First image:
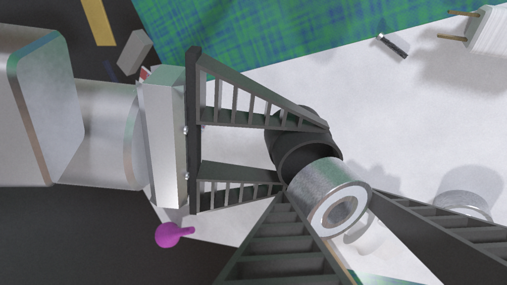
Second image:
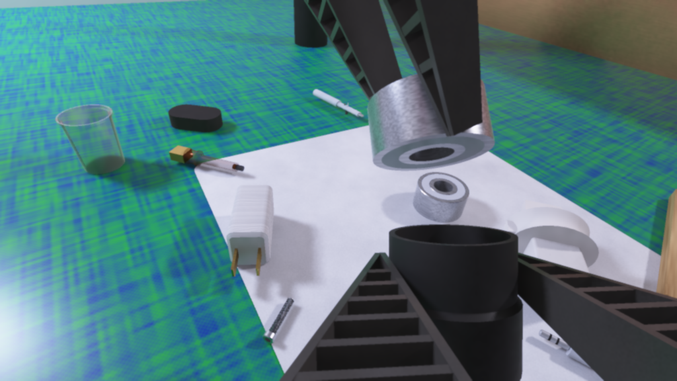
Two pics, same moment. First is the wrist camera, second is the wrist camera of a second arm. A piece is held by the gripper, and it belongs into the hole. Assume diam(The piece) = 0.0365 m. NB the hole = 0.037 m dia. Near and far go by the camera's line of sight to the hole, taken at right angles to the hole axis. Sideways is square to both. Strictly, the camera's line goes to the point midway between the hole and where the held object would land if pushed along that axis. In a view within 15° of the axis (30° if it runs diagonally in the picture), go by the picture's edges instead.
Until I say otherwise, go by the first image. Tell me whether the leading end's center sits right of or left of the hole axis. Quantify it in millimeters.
Left, 1.5 mm

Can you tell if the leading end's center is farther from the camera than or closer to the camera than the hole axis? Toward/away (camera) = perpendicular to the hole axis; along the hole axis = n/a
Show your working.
The first image: leading end at (316, 187), hole at (310, 167)
The second image: leading end at (431, 154), hole at (449, 233)
Let g be the gap along the axis, d the offset away from the first image's camera, and s the offset to the right in the first image
s ≈ -1.5 mm
In the first image it looks 10.0 mm out along the axis: 0.7 g + 0.72 d = 10.0
In the second image it looks 24.0 mm out along the axis: 0.99 g + 0.14 d + 0.1 s = 24.0
Solving: g = 26.0 mm, d = -11.4 mm
Answer: Closer

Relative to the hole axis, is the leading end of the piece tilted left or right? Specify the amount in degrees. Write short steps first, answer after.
Leading end at (316, 187)
10 mm back along its center line: (328, 200)
If it were straight, that would be at (323, 201)
The difference has a component of 5.2 px right
At about 2.13 px/mm, that's 5.2 / 2.13 = 2.4 mm
Its back end leans asin(2.4 / 10) = 14° that way, so its leading end points left
Answer: Left, 14°
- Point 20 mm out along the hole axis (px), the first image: (321, 191)
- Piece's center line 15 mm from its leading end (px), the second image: (425, 110)
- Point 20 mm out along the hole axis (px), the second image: (449, 173)
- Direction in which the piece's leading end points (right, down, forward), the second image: [0.08, 0.98, -0.21]
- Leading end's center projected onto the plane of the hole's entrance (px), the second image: (431, 237)
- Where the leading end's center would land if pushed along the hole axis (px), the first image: (302, 156)

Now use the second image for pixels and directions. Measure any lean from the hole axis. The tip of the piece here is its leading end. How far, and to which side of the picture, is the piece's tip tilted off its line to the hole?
8° to the right

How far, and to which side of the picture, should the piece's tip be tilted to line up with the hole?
8° to the left
